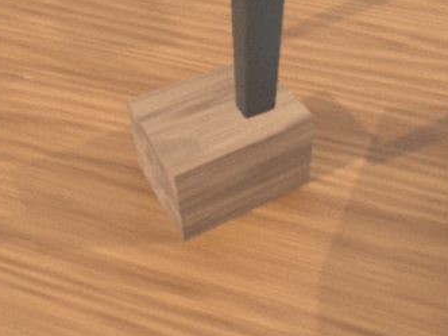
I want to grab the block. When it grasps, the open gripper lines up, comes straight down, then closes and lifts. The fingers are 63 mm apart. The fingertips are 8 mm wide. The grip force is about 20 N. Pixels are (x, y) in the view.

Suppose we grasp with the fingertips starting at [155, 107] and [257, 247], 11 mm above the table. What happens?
It's held firmly, and lifts cleanly.
